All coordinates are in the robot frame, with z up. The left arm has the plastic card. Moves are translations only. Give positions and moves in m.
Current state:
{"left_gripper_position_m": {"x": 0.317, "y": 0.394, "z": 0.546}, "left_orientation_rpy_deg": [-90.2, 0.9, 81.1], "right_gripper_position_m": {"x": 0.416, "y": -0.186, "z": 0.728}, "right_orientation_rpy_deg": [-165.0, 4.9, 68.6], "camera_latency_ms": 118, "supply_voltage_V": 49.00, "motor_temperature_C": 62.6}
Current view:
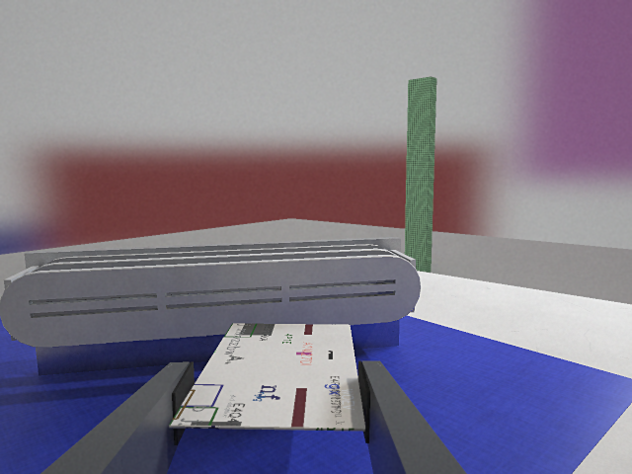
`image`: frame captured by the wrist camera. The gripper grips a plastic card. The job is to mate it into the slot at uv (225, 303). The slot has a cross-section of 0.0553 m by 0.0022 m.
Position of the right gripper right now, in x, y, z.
{"x": 0.416, "y": -0.186, "z": 0.728}

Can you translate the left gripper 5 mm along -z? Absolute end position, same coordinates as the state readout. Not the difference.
{"x": 0.317, "y": 0.394, "z": 0.541}
